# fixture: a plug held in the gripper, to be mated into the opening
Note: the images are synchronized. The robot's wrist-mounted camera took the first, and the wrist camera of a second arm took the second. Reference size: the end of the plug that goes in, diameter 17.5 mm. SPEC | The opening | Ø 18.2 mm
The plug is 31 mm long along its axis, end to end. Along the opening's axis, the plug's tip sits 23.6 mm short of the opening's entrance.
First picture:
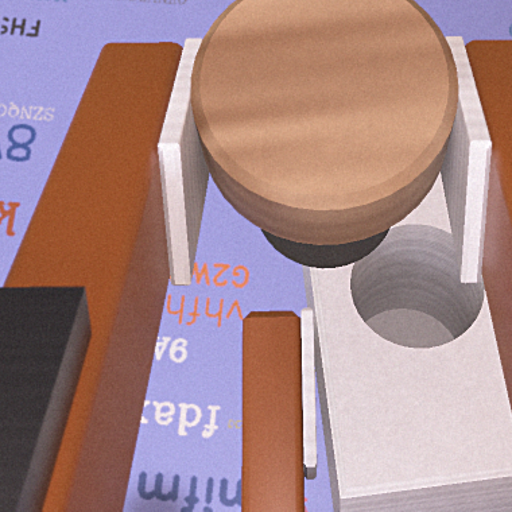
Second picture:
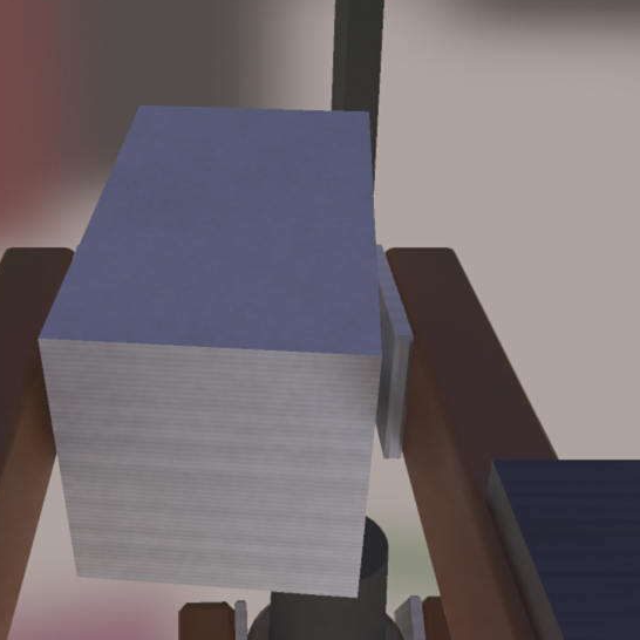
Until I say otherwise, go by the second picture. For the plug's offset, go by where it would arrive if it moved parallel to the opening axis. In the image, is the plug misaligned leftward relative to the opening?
No
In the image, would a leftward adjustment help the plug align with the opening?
Yes
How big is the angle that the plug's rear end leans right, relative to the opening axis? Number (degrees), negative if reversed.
0.8
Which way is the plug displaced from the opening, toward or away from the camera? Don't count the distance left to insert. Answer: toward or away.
away
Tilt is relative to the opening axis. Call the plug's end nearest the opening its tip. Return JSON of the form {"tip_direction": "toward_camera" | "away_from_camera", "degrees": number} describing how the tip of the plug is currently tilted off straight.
{"tip_direction": "away_from_camera", "degrees": 7.8}
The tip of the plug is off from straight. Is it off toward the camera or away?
away
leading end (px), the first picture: (325, 200)
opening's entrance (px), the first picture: (417, 284)
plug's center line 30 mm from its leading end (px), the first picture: (324, 84)
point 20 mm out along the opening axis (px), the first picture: (428, 215)
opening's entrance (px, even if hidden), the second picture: (244, 424)
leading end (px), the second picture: (330, 543)
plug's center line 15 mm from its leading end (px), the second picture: (327, 619)
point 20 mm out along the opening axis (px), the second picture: (244, 529)
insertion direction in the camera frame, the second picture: [-0.01, -0.82, -0.58]
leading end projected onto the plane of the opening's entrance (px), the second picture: (339, 421)
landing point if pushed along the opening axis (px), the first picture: (325, 283)
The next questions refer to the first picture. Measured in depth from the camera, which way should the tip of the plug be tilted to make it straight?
Toward the camera
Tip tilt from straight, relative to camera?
7.8° away from the camera.
